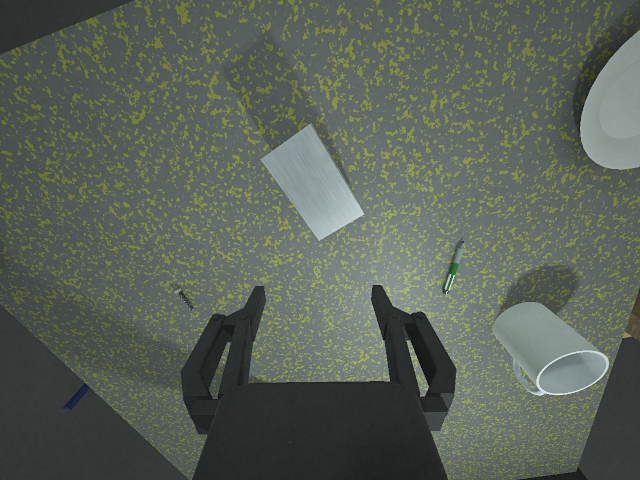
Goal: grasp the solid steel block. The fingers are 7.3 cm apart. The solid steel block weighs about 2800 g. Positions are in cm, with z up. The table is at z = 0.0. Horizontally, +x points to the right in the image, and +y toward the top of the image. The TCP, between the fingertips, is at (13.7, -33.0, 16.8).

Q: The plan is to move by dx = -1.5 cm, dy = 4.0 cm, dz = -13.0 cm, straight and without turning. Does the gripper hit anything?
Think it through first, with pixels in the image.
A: Path of the gripper's tip: (318, 293) to (303, 188)
Height above the table: 16.8 cm to 3.8 cm
After 10.7 cm, a finger hits the solid steel block at (348, 209).
Answer: Yes
